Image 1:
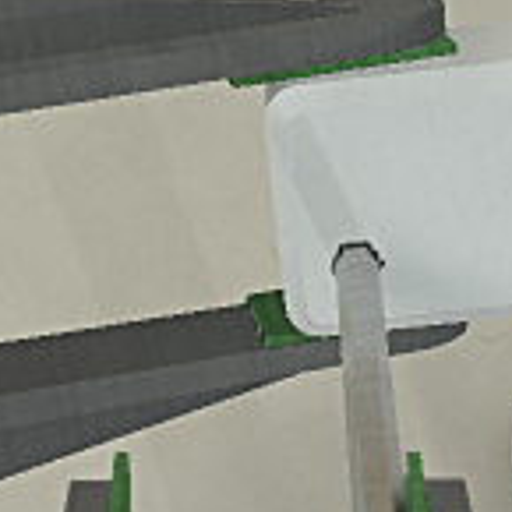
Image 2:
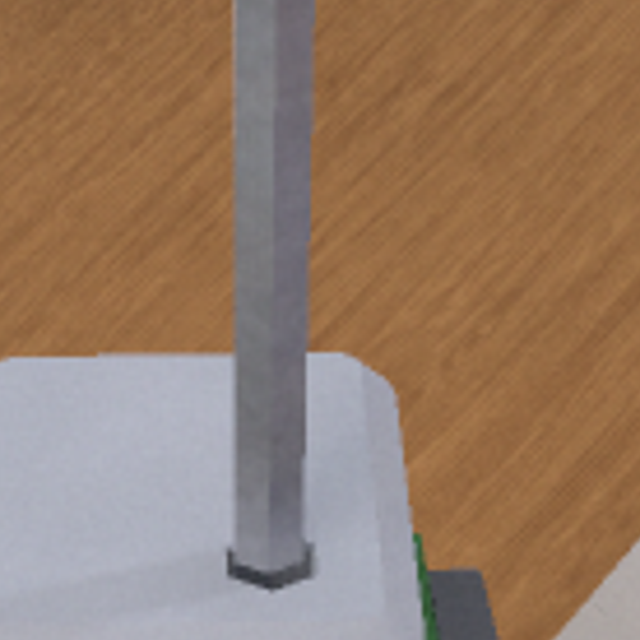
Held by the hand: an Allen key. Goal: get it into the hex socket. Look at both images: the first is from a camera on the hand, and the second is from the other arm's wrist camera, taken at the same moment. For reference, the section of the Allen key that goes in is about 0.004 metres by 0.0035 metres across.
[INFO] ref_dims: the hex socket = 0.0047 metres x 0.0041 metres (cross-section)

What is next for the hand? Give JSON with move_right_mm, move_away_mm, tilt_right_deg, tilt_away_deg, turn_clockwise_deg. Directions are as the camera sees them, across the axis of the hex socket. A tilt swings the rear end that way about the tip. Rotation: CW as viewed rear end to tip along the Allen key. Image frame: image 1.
{"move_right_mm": 0.1, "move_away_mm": 0.2, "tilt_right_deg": 0, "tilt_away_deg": 0, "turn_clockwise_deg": 0}
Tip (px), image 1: (356, 264)
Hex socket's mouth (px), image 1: (357, 265)
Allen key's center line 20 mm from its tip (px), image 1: (364, 345)
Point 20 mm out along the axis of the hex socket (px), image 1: (365, 345)
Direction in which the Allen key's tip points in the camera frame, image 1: [0.00, -0.48, 0.88]
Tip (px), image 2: (267, 554)
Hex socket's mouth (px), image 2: (271, 560)
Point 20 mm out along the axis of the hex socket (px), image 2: (275, 216)
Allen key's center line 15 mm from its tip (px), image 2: (270, 301)
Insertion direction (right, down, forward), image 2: [0.02, 0.78, 0.62]
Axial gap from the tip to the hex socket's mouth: 0 mm
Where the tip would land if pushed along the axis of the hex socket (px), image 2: (267, 560)
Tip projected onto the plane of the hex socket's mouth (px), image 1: (356, 263)
